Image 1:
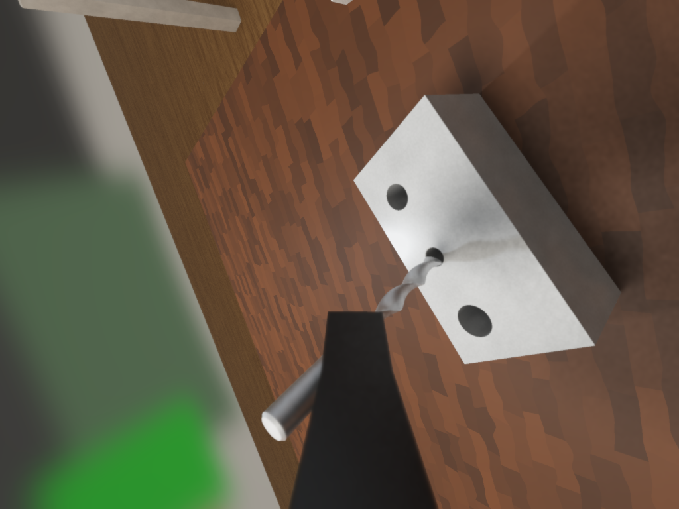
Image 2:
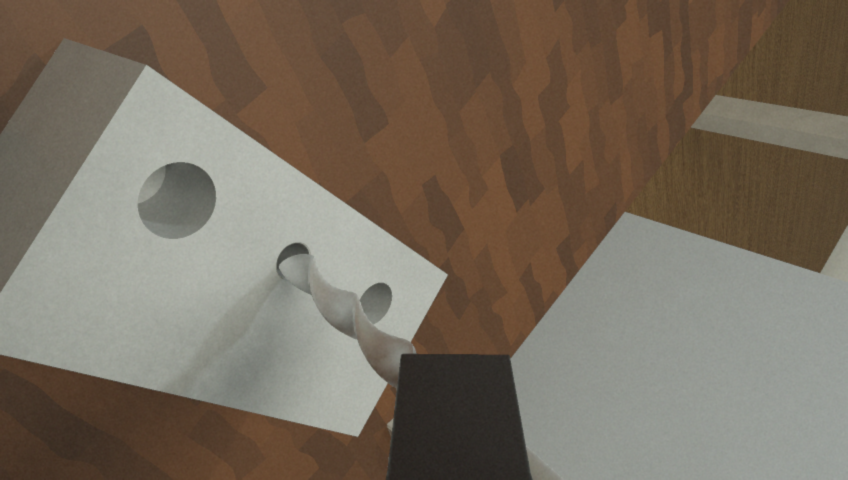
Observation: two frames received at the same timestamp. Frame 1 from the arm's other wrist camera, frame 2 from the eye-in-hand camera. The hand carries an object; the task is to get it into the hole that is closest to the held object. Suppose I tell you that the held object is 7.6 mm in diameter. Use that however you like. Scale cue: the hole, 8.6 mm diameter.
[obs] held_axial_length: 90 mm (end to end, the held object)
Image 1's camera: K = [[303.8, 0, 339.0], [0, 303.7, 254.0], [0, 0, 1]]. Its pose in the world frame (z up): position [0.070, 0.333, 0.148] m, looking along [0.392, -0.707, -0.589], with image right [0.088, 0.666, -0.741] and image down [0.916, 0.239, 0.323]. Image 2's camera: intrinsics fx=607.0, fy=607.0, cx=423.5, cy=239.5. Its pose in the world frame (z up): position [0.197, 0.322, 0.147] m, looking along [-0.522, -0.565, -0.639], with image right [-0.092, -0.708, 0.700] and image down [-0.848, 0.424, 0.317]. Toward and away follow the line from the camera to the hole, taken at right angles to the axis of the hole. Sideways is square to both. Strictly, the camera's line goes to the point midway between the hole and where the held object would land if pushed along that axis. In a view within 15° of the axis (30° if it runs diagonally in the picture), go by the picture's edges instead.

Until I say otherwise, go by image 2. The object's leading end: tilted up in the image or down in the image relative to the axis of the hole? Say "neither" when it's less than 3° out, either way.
up
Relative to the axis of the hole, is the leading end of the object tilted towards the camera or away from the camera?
away
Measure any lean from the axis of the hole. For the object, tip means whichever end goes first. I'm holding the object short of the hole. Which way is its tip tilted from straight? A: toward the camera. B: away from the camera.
B
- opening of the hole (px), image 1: (434, 257)
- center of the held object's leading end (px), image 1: (433, 260)
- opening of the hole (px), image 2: (294, 261)
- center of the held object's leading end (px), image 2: (295, 262)
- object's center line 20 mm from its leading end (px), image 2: (336, 302)
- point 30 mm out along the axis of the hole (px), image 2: (383, 315)
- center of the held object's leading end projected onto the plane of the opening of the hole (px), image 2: (290, 259)
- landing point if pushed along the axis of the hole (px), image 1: (435, 259)
